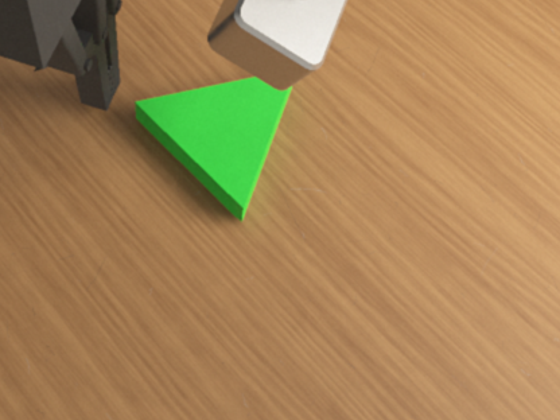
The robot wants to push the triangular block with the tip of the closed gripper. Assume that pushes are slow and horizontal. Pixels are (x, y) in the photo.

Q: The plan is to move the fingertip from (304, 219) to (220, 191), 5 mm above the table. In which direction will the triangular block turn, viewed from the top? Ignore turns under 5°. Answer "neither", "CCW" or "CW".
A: CW
